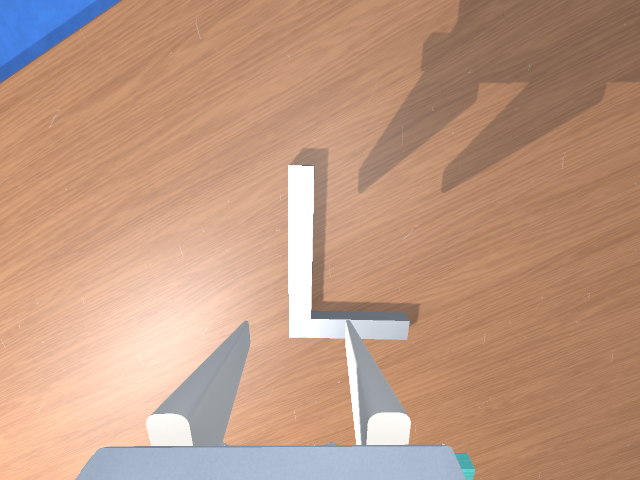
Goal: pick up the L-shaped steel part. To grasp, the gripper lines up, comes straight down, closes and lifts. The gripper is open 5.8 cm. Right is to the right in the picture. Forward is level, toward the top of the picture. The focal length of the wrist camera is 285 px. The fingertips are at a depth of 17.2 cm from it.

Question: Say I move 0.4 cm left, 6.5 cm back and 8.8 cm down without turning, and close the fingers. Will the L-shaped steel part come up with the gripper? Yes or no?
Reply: No

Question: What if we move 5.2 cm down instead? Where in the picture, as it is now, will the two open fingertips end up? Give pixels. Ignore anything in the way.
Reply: (265, 292) and (339, 292)

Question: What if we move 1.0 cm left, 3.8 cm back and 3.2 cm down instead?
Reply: (250, 350) and (327, 349)

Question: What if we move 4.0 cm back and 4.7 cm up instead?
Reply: (232, 461) and (351, 460)

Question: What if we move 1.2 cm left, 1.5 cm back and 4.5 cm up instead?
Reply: (203, 418) and (327, 418)
